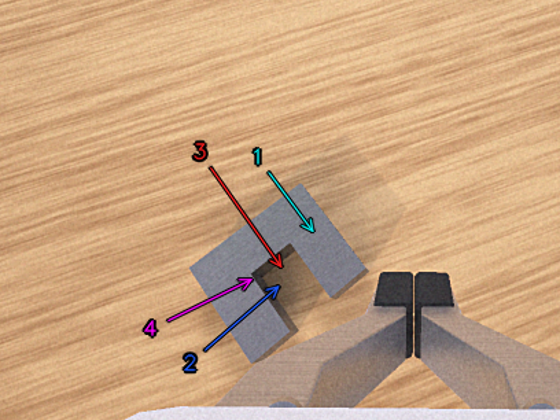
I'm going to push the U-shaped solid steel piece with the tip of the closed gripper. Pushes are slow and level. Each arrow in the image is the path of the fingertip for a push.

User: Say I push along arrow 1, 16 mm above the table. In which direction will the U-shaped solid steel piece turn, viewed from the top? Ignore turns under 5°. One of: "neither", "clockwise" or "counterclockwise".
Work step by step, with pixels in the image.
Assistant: The push goes from [268, 172] to [312, 231].
In the image, it goes mostly down.
The center of mass is at [279, 265].
The push's line passes right of the center of mass.
Pushing down, right of the center of mass, turns it clockwise.
Answer: clockwise
